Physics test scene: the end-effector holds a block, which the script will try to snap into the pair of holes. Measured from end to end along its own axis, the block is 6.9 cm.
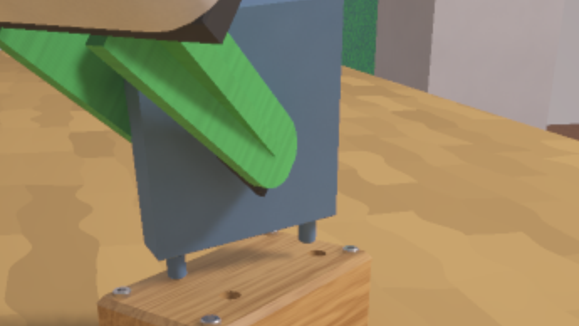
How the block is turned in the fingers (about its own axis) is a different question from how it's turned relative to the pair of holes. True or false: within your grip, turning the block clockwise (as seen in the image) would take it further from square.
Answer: True
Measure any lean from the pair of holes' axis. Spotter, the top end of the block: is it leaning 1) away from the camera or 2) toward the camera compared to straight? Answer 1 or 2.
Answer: 2
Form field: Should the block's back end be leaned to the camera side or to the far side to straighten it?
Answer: The back end should be leaned 10.3° to the far side.
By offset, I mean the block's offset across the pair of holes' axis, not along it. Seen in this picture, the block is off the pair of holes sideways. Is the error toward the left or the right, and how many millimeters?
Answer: Toward the left, 9.0 mm
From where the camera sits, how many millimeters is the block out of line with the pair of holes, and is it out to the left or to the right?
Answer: 9.0 mm, to the left
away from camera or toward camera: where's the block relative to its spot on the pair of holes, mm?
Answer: away from camera, 4.8 mm
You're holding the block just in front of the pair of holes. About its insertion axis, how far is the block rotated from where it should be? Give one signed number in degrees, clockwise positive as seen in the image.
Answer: +25.8°
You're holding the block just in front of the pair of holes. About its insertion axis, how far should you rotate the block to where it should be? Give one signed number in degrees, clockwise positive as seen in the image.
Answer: -25.8°
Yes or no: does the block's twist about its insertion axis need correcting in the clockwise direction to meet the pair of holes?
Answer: No
